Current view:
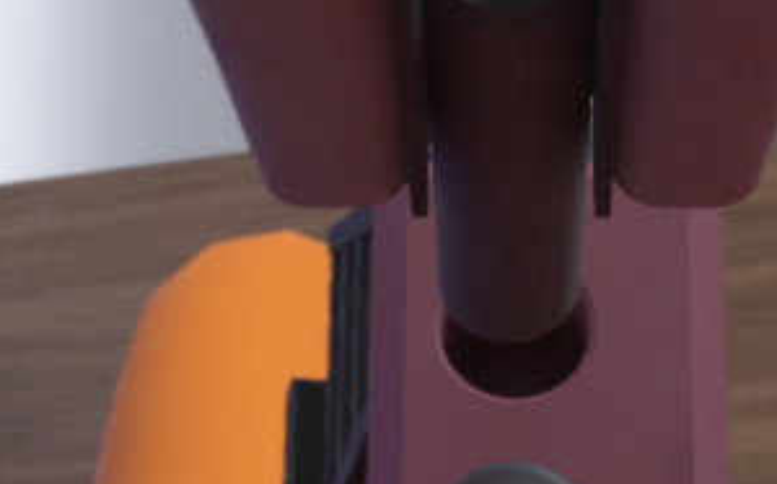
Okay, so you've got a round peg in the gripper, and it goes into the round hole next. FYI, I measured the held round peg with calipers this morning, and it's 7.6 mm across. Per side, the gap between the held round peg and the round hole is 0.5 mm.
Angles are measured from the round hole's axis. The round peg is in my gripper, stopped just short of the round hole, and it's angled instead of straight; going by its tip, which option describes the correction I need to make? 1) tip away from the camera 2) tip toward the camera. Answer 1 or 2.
1
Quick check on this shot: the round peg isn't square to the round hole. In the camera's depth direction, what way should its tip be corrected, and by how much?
Away from the camera, 2°
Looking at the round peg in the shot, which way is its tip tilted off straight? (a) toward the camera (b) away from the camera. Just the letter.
a
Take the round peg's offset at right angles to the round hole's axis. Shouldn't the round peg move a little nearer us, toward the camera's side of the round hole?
No
